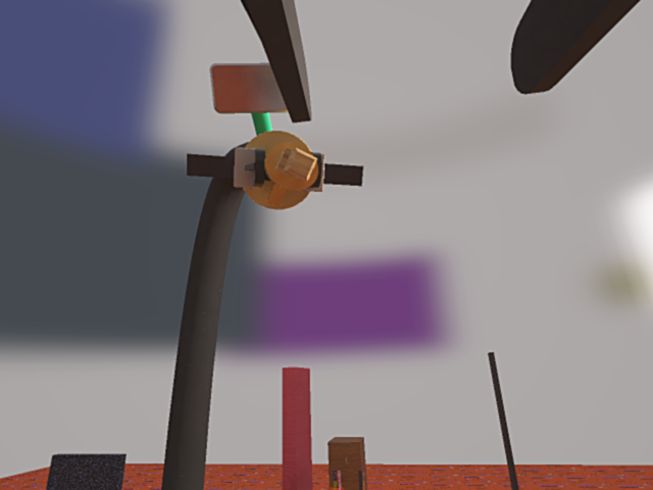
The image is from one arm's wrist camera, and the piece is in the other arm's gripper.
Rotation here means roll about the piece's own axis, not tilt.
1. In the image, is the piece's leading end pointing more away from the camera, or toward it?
Toward
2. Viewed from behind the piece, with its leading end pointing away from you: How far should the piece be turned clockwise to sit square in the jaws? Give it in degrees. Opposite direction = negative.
+21
